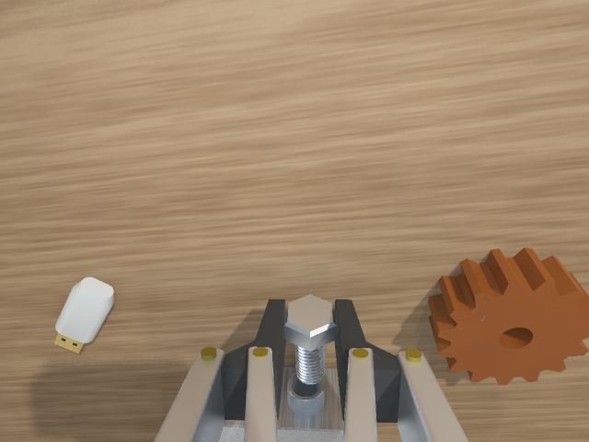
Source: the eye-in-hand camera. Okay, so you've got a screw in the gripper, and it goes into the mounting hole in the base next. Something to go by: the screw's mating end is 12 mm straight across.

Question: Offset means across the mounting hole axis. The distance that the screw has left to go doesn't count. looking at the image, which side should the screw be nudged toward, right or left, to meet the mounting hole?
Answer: left

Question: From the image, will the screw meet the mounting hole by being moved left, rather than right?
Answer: Yes

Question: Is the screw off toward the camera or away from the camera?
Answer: away from the camera

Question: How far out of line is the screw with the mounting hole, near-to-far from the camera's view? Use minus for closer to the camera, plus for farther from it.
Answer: +0.8 mm
